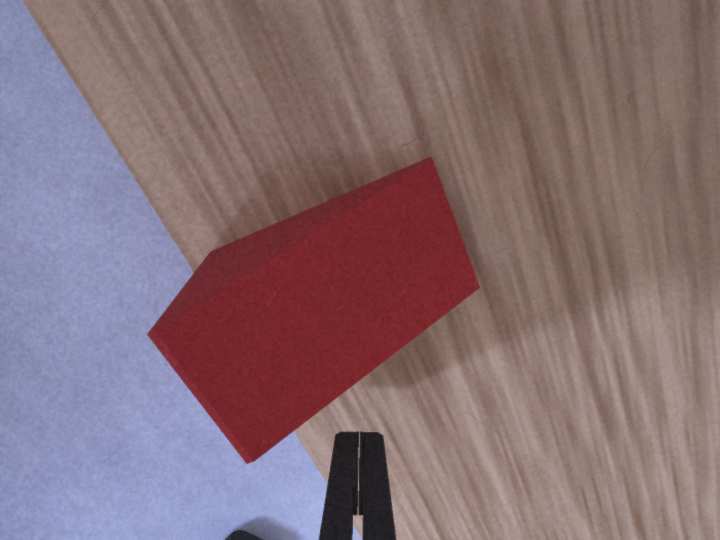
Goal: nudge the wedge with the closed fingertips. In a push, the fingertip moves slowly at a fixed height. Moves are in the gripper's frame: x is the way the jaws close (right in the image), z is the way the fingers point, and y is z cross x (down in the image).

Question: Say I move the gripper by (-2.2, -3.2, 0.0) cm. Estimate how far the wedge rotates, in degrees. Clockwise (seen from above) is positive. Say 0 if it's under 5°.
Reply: 21

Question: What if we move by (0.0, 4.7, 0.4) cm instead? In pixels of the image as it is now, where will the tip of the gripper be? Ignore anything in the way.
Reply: (357, 524)
